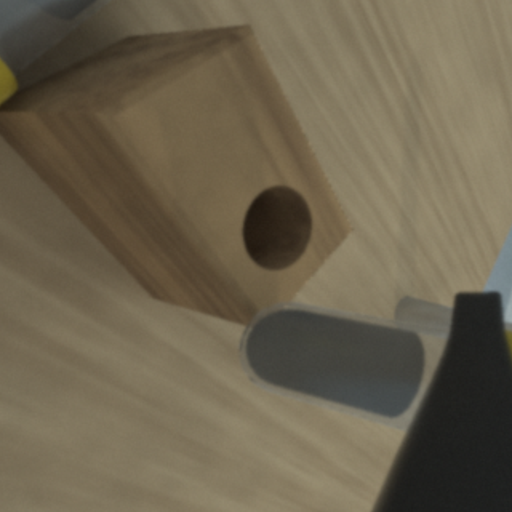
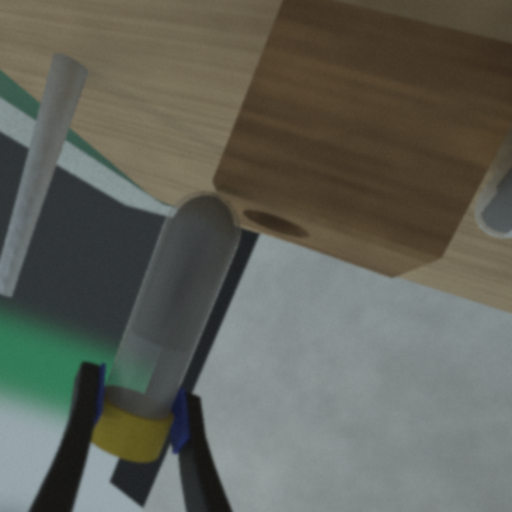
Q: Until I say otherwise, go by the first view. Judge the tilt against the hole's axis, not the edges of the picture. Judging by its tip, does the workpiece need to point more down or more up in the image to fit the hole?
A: up

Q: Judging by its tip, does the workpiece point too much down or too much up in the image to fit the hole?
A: down

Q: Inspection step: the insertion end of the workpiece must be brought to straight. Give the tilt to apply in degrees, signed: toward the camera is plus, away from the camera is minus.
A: -2°

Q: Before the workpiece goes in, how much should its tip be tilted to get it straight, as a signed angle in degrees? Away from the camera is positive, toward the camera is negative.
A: +2°

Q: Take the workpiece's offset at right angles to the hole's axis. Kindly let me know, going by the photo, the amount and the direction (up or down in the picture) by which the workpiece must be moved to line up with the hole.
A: Up, 28.0 mm

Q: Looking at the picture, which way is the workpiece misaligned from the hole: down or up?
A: Down
